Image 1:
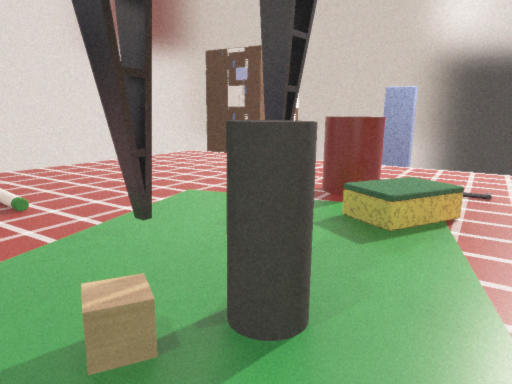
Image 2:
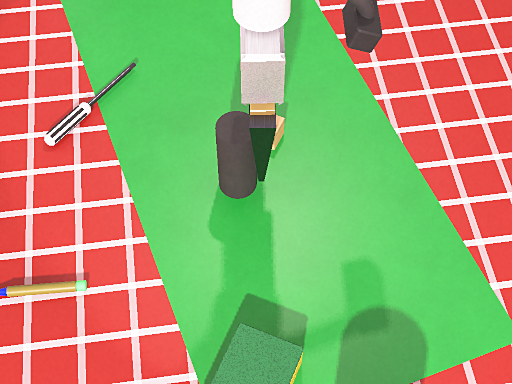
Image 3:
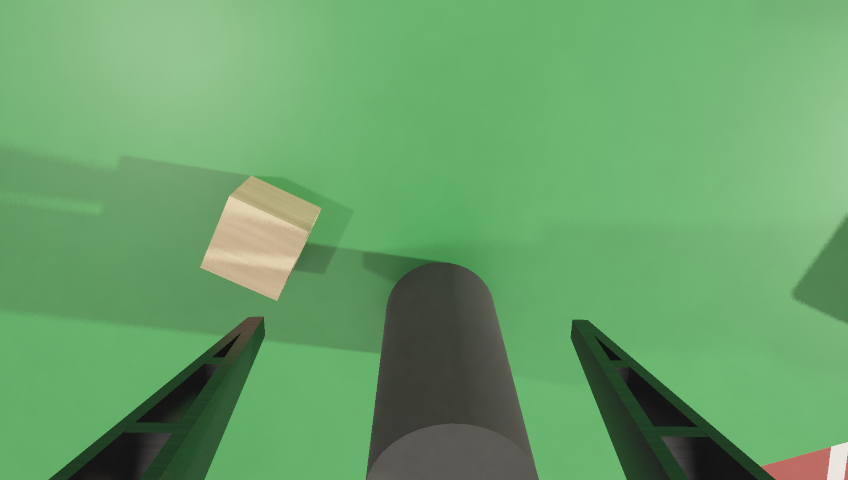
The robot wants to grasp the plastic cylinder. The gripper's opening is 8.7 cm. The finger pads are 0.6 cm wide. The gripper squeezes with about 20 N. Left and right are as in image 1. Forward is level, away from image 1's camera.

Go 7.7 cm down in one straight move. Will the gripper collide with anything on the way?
Yes.
